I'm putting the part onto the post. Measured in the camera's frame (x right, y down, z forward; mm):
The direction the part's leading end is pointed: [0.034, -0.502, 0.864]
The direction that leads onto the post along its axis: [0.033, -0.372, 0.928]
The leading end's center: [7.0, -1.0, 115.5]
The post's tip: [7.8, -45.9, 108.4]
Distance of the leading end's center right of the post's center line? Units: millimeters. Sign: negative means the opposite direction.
-1
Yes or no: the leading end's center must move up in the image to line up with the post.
yes
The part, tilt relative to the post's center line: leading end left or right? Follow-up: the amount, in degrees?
0.1° right
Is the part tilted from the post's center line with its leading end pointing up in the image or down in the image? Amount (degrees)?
8.3° up
